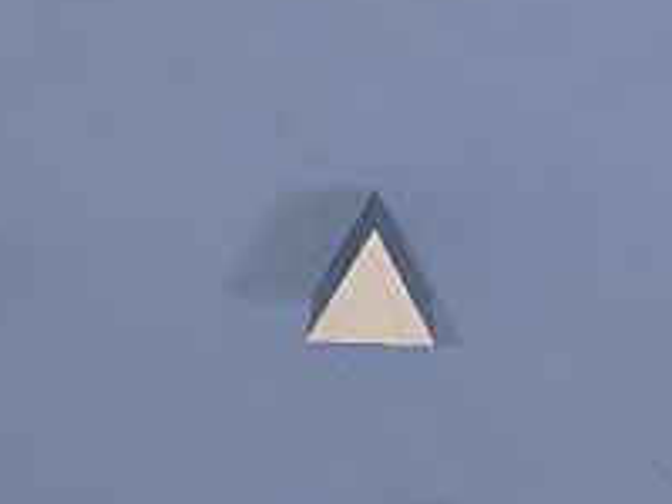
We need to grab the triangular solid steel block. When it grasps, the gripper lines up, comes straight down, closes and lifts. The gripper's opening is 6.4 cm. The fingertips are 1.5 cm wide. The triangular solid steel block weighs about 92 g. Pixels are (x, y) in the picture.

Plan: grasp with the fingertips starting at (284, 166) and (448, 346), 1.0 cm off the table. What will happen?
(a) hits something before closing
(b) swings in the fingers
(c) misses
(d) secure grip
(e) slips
d
